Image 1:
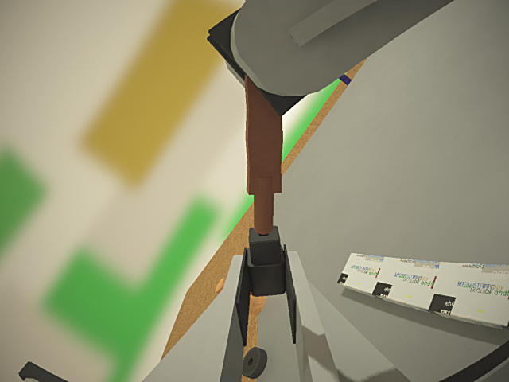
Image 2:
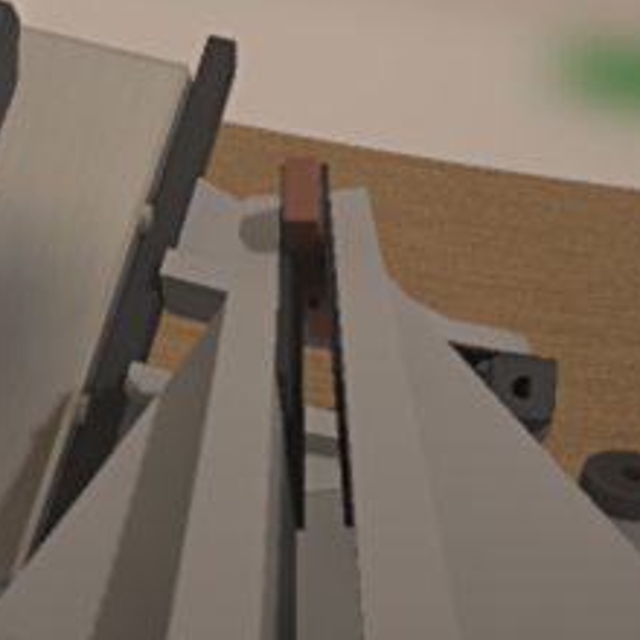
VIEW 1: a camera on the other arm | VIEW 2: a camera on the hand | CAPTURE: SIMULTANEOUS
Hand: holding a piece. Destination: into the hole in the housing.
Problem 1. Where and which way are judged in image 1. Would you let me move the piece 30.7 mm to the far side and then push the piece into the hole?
No. Swing the piece's back end 4.5° left, pivoting on its tip. Turn it 9.3° clockwise, as seen from its back end. Then make that move, and guide it straight in.

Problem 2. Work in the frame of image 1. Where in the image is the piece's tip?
[263, 229]

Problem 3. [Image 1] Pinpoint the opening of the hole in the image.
[263, 233]

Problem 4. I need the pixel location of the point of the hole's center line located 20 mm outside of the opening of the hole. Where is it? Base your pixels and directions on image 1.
[259, 177]

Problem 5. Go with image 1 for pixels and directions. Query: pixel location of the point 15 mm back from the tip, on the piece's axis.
[263, 152]

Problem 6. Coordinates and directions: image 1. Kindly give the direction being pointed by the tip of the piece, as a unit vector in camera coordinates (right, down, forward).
[0.01, 0.94, 0.35]

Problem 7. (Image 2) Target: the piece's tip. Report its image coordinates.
[322, 328]

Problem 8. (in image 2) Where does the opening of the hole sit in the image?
[523, 387]

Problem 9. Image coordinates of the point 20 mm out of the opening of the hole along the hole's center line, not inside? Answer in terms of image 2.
[551, 352]

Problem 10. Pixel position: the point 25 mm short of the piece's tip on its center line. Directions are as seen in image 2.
[314, 277]

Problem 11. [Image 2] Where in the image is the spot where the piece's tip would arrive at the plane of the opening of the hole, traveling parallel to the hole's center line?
[324, 364]

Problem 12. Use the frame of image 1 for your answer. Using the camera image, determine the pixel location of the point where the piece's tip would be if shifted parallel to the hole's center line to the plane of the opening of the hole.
[268, 298]
